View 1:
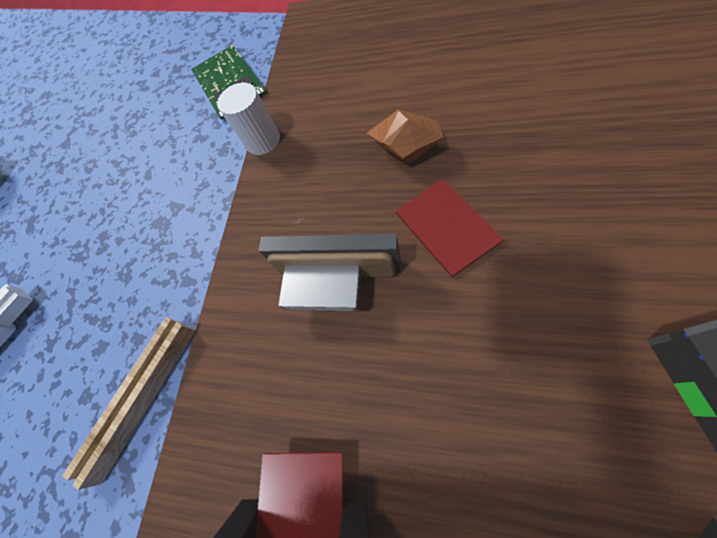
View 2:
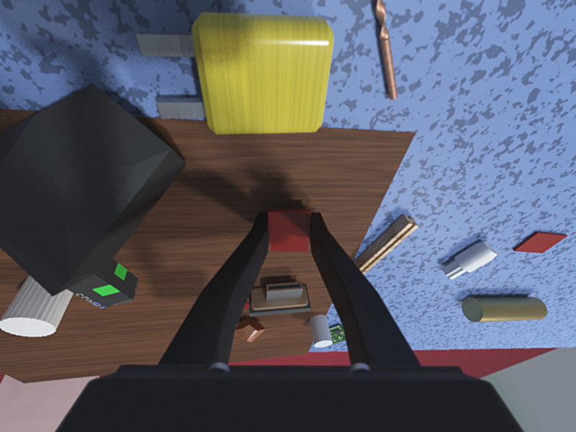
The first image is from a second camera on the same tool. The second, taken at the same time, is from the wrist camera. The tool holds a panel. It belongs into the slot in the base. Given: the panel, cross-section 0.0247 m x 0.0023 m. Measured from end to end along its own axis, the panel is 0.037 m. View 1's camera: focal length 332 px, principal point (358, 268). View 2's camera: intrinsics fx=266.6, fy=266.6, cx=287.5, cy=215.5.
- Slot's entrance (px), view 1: (318, 308)
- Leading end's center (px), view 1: (302, 452)
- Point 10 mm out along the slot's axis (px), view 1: (315, 336)
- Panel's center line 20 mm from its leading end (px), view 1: (299, 531)
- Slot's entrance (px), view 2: (284, 286)
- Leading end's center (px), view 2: (289, 250)
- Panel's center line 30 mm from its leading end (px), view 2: (289, 219)
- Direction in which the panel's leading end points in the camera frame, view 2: [0.00, 0.71, 0.71]
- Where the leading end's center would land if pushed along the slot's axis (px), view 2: (284, 286)
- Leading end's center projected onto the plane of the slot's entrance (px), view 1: (319, 309)

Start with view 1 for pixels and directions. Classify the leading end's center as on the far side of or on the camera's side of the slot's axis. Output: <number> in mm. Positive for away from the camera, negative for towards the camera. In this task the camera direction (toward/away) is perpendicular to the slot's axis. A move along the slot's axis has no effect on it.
0.0

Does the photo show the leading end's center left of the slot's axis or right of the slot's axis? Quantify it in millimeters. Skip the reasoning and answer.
Right, 0.4 mm

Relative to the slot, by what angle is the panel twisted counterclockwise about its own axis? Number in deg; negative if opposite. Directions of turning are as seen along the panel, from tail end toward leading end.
-8

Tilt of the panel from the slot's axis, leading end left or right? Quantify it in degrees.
Left, 5°
